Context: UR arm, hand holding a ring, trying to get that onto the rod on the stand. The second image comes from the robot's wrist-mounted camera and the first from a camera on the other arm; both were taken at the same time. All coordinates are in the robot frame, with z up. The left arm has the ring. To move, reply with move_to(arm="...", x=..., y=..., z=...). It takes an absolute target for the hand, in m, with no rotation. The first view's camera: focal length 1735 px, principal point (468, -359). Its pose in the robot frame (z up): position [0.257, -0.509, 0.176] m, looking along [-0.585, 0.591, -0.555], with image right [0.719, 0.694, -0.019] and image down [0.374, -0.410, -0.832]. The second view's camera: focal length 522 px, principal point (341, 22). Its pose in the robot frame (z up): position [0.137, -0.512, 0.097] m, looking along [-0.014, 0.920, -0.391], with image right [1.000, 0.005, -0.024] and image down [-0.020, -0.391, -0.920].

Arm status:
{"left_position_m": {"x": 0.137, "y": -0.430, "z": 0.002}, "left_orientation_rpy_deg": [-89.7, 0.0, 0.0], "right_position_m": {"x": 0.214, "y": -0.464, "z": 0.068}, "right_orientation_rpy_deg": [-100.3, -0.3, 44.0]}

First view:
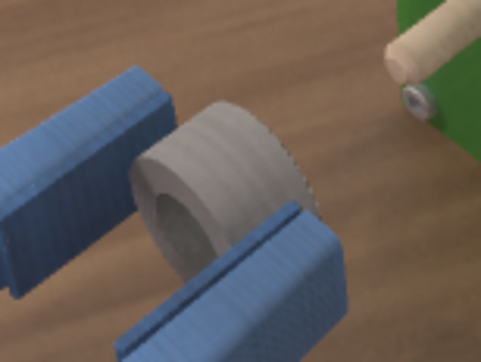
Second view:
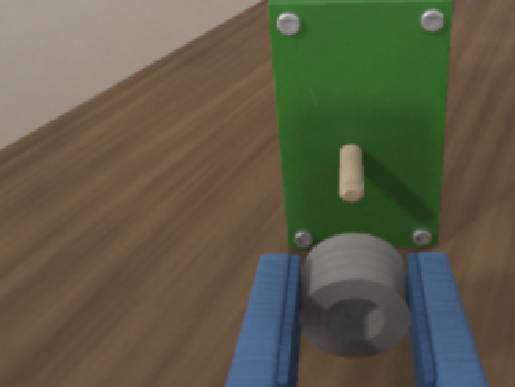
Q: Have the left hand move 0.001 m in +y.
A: move_to(arm="left", x=0.137, y=-0.429, z=0.002)
